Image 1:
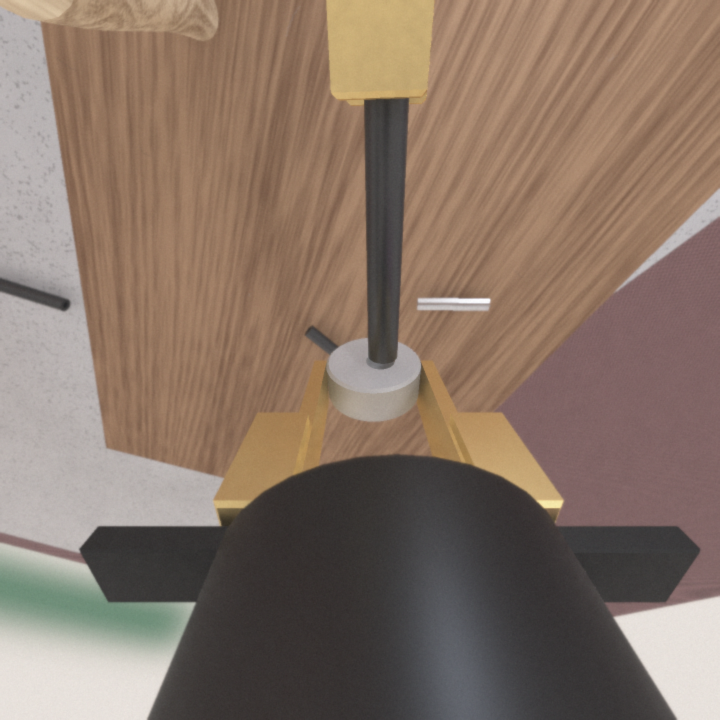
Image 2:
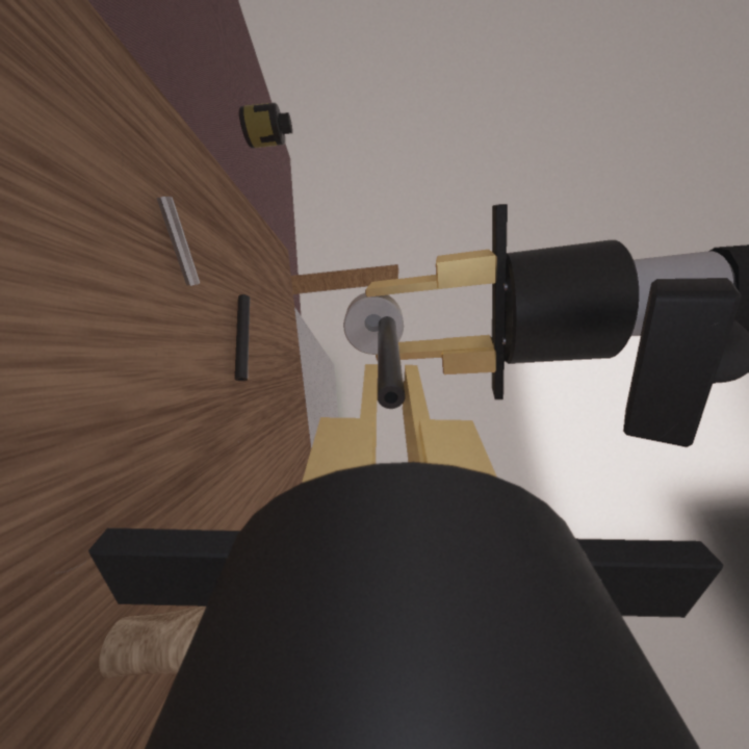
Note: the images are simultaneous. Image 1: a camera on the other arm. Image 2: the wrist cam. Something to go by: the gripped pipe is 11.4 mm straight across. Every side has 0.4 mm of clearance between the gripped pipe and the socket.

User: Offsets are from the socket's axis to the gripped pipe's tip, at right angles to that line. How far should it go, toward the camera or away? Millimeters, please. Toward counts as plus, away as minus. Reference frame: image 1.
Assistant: -8.6 mm

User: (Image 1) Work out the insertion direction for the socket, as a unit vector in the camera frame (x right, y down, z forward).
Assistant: [0.03, 0.82, 0.57]

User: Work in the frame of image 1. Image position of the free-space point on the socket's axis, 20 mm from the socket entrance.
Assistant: [380, 318]

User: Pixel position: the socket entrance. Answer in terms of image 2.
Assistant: [373, 323]

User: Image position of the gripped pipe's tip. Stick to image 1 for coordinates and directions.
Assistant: [382, 355]

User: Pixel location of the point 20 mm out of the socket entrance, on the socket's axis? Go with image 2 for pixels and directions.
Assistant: [373, 333]

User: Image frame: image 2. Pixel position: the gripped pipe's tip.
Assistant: [387, 325]

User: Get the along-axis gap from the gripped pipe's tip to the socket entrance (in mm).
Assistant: 8.6 mm

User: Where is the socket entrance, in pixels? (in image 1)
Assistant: [380, 360]

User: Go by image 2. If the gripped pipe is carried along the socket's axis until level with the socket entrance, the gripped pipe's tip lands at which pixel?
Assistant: [386, 320]

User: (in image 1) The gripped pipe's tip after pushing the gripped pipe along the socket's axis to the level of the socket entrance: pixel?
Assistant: [382, 373]

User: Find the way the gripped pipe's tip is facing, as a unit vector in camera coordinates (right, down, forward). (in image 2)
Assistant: [0.01, -0.46, 0.89]
